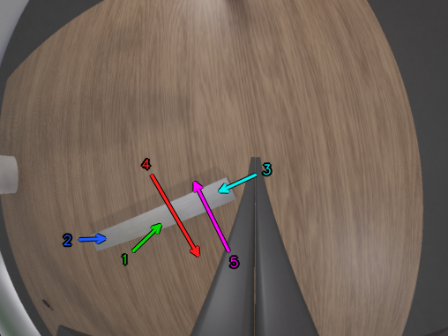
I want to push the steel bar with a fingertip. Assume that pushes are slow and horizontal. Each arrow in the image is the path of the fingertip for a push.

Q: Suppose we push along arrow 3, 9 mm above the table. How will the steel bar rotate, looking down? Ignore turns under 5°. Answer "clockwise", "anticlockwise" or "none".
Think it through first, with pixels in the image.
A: The push goes from (255, 174) to (220, 191).
In the image, it goes mostly left.
The center of mass is at (149, 221).
The push's line passes through the center of mass.
Pushing left, through the center of mass, slides it with almost no turn.
Answer: none
